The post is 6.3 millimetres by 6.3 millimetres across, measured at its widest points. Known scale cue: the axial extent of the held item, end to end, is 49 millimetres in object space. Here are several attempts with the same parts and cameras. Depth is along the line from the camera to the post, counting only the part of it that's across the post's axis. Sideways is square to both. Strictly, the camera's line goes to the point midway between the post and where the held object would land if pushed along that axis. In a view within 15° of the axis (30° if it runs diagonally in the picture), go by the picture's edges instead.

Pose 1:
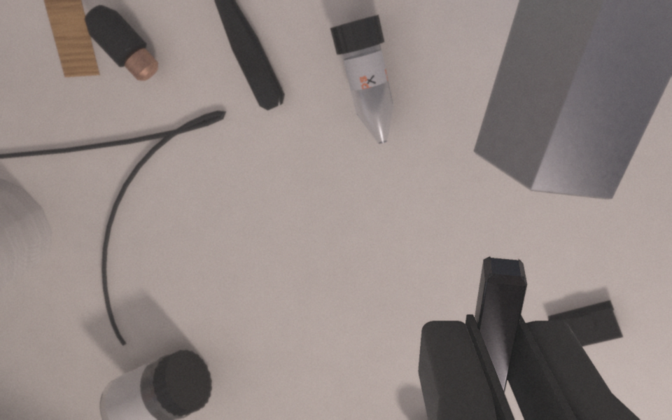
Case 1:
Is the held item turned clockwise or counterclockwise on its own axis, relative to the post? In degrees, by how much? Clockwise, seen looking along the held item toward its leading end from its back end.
19° clockwise
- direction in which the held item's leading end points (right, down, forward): [-0.13, 0.83, 0.54]

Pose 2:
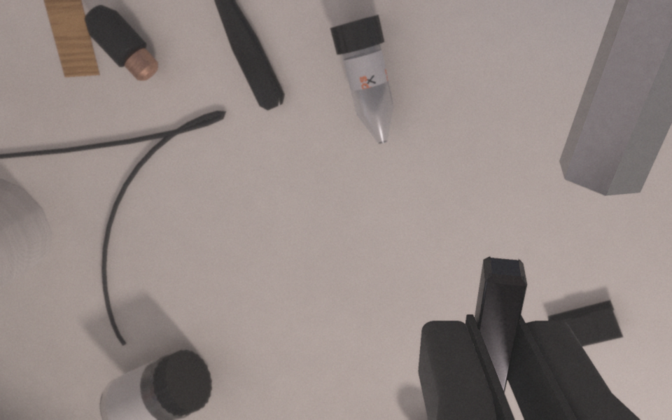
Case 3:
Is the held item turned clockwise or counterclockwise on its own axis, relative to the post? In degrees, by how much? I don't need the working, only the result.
2° clockwise
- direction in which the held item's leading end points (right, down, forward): [-0.09, 0.84, 0.53]
